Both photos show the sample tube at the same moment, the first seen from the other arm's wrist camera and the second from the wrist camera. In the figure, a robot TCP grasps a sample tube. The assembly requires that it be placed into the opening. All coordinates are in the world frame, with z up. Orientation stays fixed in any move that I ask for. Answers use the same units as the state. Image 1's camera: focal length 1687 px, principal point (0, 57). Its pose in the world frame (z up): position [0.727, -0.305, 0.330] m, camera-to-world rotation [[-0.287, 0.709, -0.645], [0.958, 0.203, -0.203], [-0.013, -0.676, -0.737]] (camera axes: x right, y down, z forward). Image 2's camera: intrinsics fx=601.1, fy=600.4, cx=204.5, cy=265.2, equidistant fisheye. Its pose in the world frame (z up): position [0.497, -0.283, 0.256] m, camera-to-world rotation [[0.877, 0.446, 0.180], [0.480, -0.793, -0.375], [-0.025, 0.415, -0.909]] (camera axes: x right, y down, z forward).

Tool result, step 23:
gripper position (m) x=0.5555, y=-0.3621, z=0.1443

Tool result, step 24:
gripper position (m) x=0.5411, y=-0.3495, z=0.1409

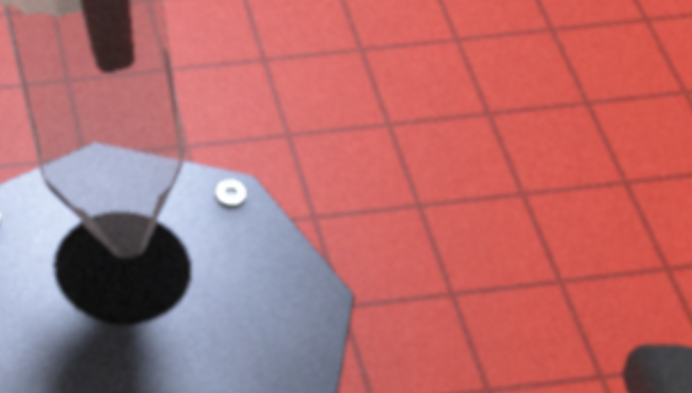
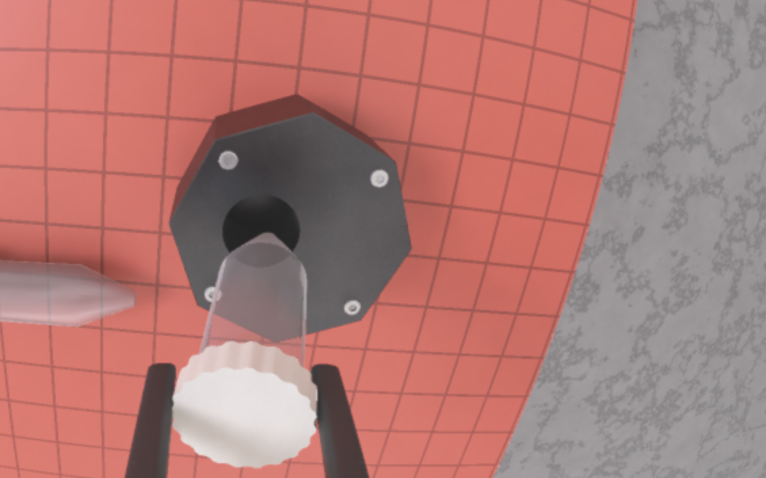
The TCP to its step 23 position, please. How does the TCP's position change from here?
x=0.0144, y=-0.0126, z=0.0034

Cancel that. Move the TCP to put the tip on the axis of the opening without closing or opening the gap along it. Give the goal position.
x=0.5399, y=-0.3505, z=0.1409
